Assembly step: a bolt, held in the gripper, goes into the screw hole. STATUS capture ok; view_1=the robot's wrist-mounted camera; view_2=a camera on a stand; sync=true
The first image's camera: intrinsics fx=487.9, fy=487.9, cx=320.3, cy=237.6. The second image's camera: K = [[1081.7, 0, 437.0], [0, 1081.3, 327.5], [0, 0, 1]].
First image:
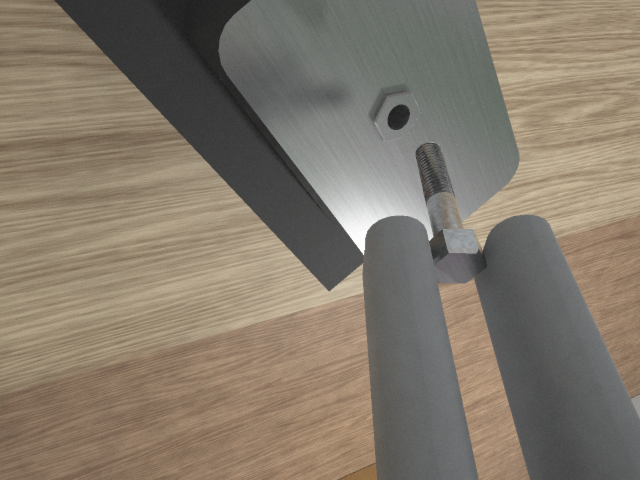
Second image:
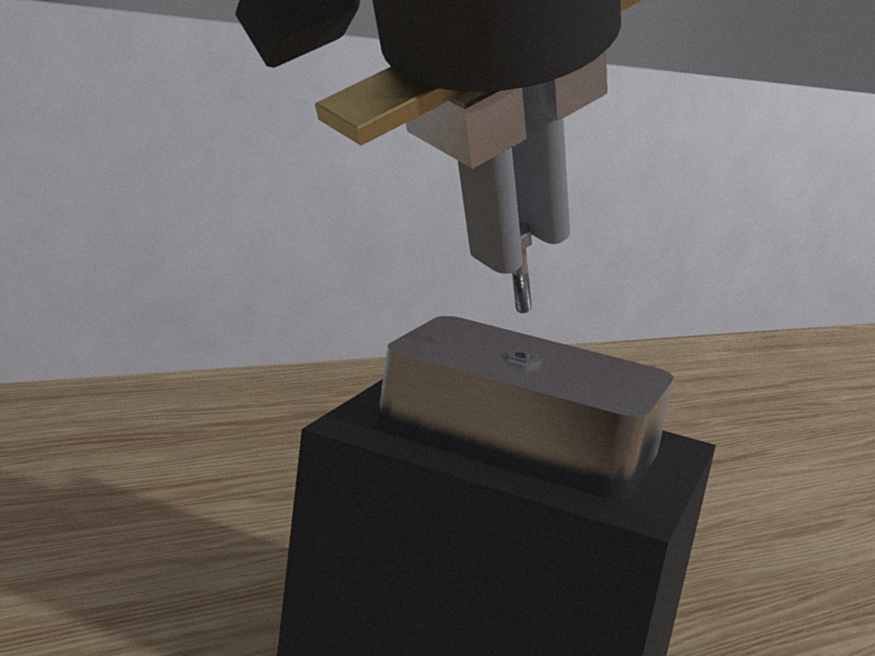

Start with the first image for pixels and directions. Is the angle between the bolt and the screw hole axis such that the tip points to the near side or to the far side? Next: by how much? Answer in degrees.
Far side, 16°
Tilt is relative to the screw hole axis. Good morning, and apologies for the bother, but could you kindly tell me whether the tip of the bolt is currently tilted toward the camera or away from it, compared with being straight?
Away
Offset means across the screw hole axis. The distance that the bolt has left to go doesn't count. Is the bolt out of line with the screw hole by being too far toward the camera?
Yes
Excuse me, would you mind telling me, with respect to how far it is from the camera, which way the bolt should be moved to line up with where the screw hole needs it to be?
Farther from the camera
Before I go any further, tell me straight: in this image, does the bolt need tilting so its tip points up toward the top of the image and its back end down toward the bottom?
No
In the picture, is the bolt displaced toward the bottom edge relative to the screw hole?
Yes
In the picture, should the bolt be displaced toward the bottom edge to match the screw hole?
No
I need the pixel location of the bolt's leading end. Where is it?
(428,151)
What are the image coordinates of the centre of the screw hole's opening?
(398,117)
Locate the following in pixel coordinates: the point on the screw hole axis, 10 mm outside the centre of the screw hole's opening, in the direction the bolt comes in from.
(421,131)
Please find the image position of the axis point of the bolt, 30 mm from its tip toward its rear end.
(452,248)
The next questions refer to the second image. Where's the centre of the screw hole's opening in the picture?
(522,355)
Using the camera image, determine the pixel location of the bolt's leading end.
(523,308)
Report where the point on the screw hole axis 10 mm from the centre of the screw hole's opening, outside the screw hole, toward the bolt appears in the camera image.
(527,329)
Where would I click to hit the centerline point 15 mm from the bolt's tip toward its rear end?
(520,275)
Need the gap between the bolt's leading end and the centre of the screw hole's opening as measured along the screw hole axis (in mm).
18.5 mm
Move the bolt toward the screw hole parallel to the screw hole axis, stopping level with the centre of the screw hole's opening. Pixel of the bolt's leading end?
(515,357)
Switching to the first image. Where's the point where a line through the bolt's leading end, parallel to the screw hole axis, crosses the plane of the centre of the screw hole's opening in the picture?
(384,123)
